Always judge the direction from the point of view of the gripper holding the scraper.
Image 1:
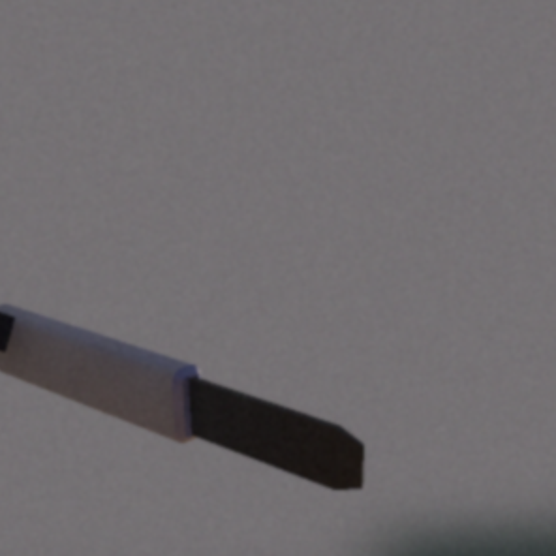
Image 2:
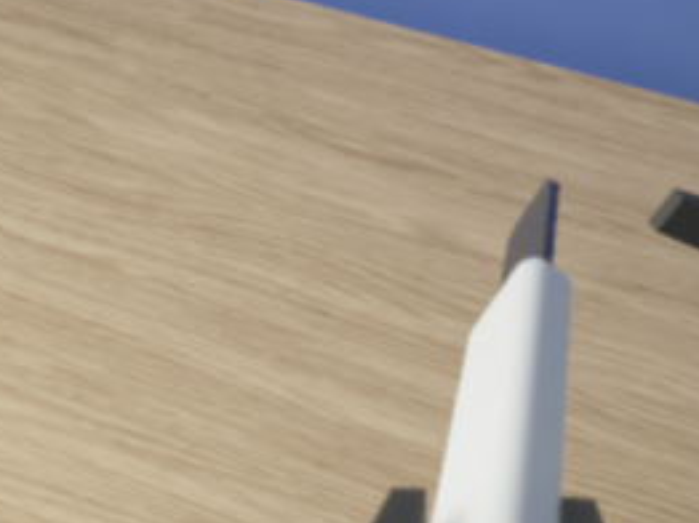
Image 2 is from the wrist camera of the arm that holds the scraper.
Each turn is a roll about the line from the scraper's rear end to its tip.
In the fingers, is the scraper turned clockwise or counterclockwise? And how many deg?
31 degrees clockwise
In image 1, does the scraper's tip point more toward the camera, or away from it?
toward
